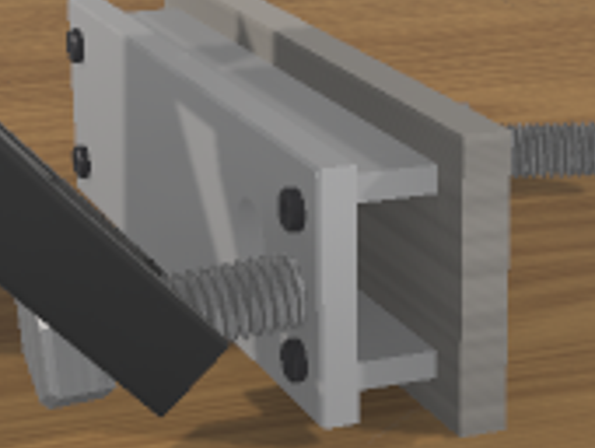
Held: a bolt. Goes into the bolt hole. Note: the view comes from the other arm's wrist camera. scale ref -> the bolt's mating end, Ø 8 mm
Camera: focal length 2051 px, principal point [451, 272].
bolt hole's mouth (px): [249, 239]
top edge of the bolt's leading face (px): [287, 251]
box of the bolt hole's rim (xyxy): [236, 197, 264, 280]
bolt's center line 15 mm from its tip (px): [148, 318]
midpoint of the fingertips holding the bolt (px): [156, 334]
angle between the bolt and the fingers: 51.2°
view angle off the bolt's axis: 73.3°
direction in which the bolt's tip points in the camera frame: [0.91, -0.19, 0.36]

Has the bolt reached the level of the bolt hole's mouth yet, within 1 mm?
yes
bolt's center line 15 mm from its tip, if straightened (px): [148, 309]
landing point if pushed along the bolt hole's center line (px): [298, 288]
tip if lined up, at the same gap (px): [246, 239]

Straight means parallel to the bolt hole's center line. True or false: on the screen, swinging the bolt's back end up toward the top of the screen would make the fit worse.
False

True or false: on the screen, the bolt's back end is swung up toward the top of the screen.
False

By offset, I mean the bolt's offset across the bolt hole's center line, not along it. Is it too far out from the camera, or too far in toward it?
Too far in toward the camera, 13 mm.
